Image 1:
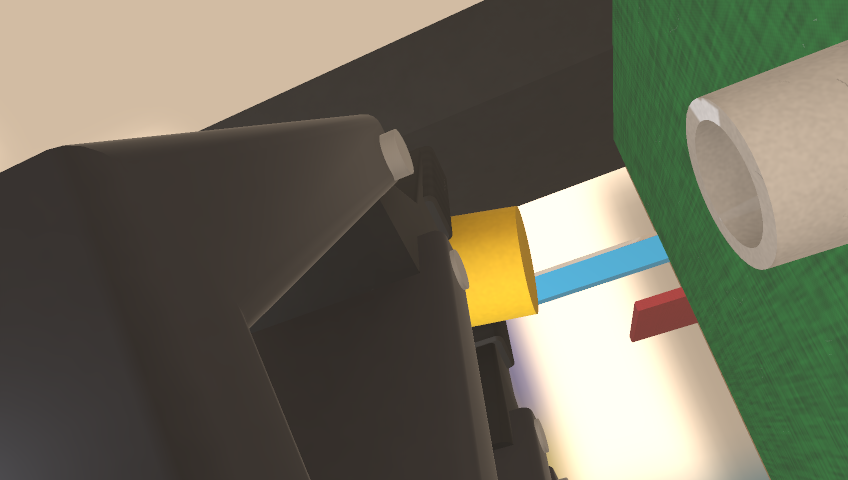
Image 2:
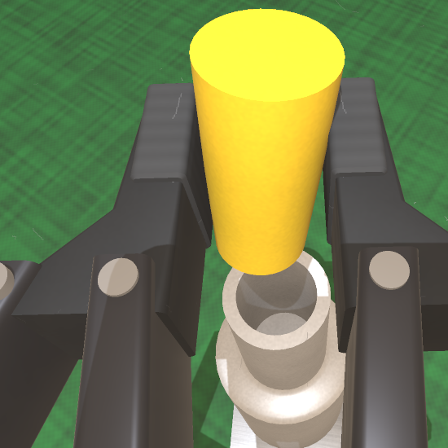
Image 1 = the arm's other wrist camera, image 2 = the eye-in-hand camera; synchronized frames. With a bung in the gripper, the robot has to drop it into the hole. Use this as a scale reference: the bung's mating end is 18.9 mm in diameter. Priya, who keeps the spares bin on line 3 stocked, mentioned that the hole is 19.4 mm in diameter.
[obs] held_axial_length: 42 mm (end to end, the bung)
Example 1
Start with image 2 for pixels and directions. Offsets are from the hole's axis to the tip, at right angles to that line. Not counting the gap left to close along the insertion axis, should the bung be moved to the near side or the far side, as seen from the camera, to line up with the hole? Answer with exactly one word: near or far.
near
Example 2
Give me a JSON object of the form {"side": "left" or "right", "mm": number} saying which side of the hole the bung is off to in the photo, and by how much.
{"side": "left", "mm": 1.2}
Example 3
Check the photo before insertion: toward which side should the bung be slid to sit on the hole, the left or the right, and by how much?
The right, 1.2 mm
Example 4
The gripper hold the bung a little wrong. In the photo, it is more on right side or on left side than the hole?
Left side
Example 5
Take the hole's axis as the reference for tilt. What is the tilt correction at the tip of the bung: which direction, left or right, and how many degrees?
Right, 7°
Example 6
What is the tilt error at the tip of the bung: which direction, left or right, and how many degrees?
Left, 7°
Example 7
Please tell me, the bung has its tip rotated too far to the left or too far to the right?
Too far to the left.
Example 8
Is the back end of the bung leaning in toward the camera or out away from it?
away
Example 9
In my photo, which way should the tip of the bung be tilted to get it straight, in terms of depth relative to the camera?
Away from the camera
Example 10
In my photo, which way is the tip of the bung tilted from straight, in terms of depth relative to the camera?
Toward the camera
